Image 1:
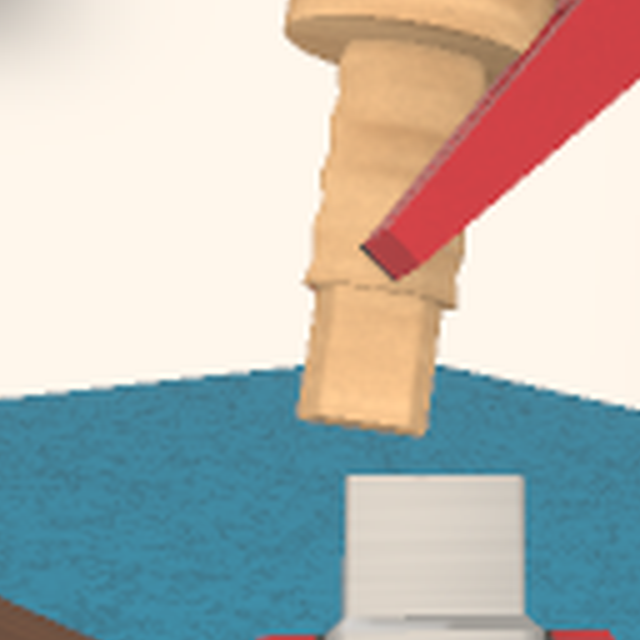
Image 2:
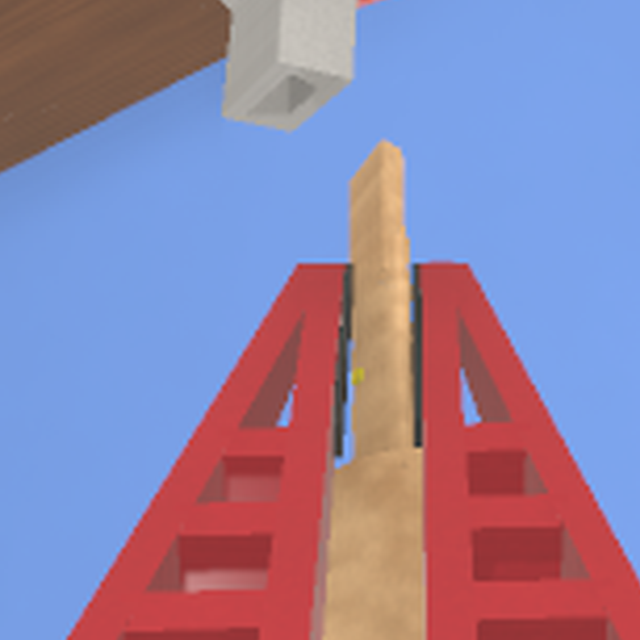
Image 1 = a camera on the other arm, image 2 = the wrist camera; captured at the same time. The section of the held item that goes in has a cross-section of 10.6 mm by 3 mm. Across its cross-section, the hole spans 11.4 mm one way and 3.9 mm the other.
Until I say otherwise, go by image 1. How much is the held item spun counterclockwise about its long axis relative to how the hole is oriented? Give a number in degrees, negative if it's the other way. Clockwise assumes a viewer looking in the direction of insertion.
+6
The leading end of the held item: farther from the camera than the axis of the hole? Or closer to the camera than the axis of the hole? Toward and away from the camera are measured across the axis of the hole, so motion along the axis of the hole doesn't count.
Closer
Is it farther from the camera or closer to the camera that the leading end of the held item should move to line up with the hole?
Farther
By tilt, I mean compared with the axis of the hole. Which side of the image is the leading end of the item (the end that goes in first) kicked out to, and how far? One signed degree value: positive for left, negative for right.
8°
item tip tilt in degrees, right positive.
-8
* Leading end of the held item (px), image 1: (361, 424)
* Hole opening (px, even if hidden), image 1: (435, 484)
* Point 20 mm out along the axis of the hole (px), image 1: (434, 270)
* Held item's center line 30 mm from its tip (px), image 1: (411, 88)
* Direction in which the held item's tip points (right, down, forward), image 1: [-0.11, 0.96, -0.27]
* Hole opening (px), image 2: (284, 98)
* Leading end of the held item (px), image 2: (377, 163)
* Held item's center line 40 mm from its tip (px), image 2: (385, 561)
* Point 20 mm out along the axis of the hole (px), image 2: (267, 297)
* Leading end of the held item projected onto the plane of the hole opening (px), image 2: (378, 142)
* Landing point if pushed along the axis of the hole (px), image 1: (361, 452)
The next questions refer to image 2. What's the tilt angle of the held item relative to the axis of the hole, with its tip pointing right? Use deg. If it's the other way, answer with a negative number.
-3
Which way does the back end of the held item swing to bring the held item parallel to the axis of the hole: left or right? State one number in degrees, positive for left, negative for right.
+3
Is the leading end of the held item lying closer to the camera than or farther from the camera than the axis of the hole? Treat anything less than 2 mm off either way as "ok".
Farther
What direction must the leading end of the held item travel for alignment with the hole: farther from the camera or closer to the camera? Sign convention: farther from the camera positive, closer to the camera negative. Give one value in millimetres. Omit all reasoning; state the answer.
-10.3
